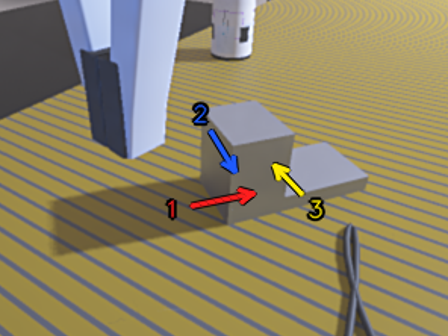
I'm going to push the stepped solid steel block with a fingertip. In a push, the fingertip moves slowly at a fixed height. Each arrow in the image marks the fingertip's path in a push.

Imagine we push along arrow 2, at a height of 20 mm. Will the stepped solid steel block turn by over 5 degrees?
Yes
